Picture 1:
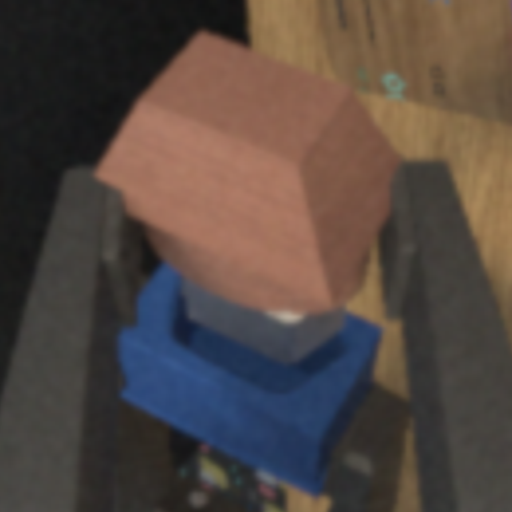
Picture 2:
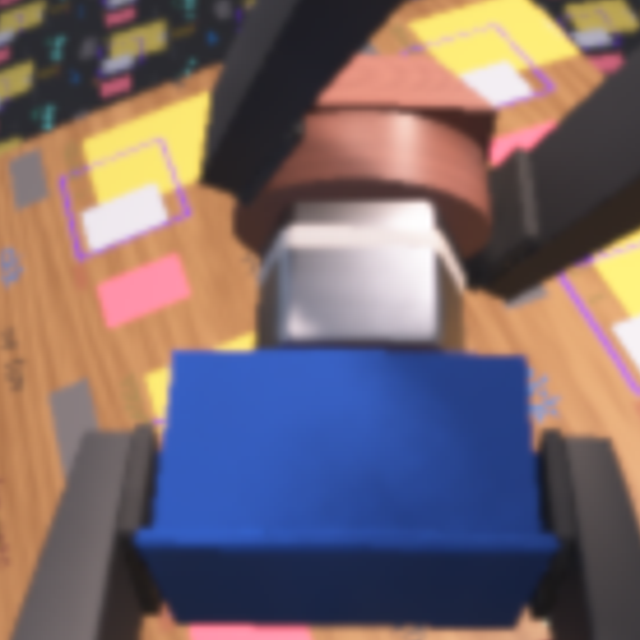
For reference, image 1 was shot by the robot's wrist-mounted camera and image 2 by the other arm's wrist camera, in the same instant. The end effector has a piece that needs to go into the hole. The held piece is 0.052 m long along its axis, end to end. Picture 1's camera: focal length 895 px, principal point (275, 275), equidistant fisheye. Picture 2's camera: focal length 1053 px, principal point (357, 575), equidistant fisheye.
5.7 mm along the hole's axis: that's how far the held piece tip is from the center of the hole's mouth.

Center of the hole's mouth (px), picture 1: (247, 329)
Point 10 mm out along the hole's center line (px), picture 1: (245, 299)
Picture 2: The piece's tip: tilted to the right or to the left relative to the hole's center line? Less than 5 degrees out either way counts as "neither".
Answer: neither
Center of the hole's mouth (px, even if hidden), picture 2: (348, 401)
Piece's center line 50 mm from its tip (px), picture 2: (362, 94)
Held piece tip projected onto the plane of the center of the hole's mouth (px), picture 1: (254, 332)
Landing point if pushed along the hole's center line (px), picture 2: (359, 401)
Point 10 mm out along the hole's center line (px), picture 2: (349, 334)
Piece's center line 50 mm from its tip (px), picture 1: (246, 102)
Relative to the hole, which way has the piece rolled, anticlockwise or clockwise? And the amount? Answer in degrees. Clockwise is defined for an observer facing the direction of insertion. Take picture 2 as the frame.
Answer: 0 degrees
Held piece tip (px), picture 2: (360, 363)
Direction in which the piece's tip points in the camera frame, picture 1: [0.00, 0.54, 0.84]
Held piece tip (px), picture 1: (254, 315)
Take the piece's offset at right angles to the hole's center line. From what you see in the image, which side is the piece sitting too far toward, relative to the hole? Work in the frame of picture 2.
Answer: The right
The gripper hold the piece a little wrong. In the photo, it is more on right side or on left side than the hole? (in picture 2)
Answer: Right side
